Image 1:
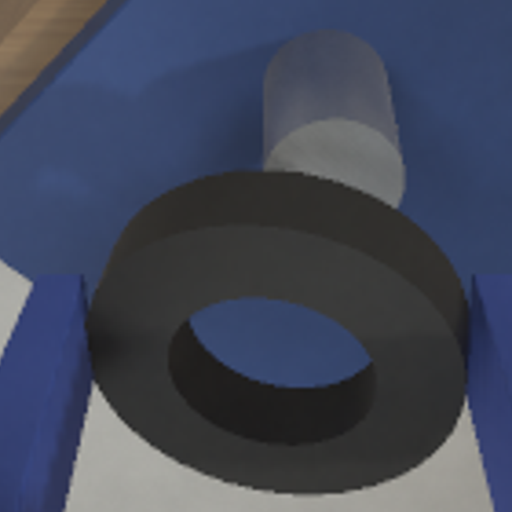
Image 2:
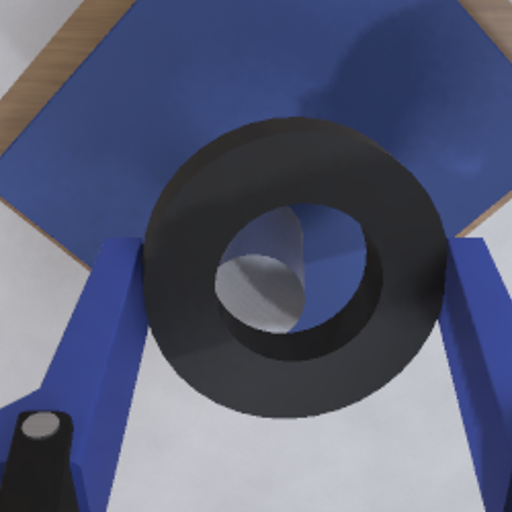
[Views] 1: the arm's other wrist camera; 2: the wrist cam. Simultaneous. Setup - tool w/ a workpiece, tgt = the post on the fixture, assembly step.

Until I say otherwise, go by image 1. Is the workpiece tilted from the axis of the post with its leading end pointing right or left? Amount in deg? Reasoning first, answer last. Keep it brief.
Leading end at [284, 318]
10 mm back along its center line: [273, 367]
If it were straight, that would be at [285, 363]
The difference has a component of 12.5 px left
At about 7.12 px/mm, that's 12.5 / 7.12 = 1.8 mm
Its rear end leans asin(1.8 / 10) = 10° that way, so its leading end points right
=> Right, 10 degrees

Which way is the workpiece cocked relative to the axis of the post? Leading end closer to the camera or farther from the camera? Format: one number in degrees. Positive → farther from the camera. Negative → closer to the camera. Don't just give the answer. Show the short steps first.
Leading end at [284, 318]
10 mm back along its center line: [273, 367]
If it were straight, that would be at [285, 363]
The difference has a component of 4.9 px farther from the camera
At about 5.4 px/mm, that's 4.9 / 5.4 = 0.9 mm
Its rear end leans asin(0.9 / 10) = 5° that way, so its leading end points closer to the camera
=> -5

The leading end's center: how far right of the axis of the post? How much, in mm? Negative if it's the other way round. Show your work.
Leading end at [284, 318], post at [333, 183]
Gap along the axis ≈ 12.4 mm
Pushed straight on, it lands at [283, 269]
Its miss has a component of 53.3 px left
Scale that way ≈ 6.61 px/mm
Offset = 53.3 / 6.61 = 8.1 mm
=> -8.1

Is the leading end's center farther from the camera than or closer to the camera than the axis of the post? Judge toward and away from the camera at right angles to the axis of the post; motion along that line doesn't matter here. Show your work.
Image 1: leading end at [284, 318], post at [333, 183]
Image 2: leading end at [288, 261], post at [254, 299]
Let g be the gap along the axis, d the offset away from image 1's camera, and s the offset to the right in image 1
s ≈ -8.1 mm
In image 1 it looks 18.9 mm out along the axis: 0.52 g + 0.85 d + 0.04 s = 18.9
In image 2 it looks -7.6 mm out along the axis: 0.5 g - 0.86 d + 0.12 s = -7.6
Solving: g = 12.5 mm, d = 15.0 mm
=> Farther

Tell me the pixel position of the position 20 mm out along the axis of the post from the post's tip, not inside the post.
[339, 262]

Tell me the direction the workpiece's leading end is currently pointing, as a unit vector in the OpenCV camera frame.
[0.17, -0.71, 0.68]

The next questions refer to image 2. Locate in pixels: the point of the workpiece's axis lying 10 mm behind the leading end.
[298, 281]

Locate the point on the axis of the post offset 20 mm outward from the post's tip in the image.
[250, 352]

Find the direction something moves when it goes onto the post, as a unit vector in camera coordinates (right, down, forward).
[0.00, -0.50, 0.87]

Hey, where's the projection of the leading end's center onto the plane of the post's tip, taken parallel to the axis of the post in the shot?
[288, 232]

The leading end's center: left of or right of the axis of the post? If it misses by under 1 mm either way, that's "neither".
Right
